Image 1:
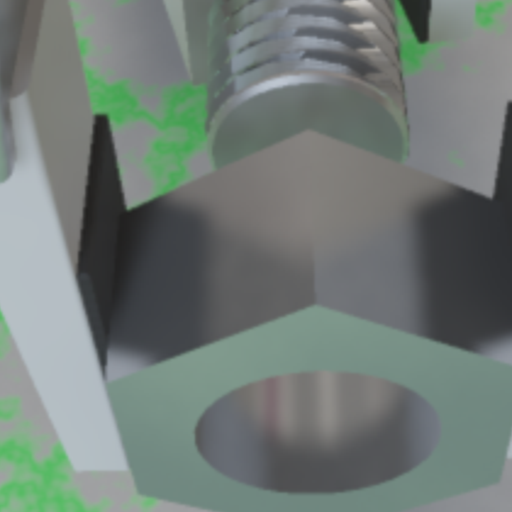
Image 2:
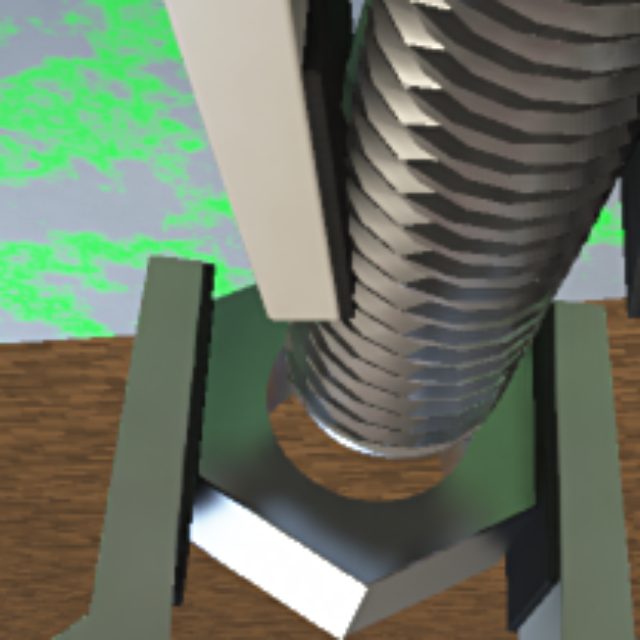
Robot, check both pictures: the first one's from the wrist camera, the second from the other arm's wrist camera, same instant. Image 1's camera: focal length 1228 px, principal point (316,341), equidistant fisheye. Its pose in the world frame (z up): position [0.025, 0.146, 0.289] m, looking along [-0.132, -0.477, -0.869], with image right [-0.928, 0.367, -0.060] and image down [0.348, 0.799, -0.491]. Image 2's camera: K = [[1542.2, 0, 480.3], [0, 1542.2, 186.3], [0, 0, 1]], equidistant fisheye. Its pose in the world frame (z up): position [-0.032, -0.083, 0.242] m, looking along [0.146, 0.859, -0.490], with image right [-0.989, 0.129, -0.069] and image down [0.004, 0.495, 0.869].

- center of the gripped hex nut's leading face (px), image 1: (311,271)
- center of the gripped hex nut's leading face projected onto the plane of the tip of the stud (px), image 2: (394,340)
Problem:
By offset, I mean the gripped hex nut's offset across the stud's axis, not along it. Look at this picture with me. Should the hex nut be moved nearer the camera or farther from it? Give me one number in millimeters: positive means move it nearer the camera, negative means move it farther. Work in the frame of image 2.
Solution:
+2.1 mm
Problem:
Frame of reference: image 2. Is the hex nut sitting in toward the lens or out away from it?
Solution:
out
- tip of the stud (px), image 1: (308,151)
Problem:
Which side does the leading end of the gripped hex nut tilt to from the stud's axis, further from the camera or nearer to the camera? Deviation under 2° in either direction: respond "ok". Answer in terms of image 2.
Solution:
ok
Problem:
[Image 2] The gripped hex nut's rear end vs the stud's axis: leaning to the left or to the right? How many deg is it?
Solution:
0°
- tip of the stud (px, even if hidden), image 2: (394,359)
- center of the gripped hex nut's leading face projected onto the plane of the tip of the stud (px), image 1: (308,165)
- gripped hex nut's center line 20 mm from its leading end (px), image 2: (347,468)
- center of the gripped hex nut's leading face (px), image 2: (372,402)
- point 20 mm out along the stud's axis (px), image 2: (366,435)
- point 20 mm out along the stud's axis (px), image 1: (313,293)
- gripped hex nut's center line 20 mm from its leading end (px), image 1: (317,434)
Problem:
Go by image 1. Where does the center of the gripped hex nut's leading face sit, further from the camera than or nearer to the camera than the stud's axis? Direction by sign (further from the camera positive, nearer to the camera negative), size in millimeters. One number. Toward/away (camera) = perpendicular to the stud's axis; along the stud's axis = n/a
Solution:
+2.2
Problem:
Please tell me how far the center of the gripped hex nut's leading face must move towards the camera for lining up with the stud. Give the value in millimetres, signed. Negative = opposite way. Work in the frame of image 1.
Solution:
+2.2
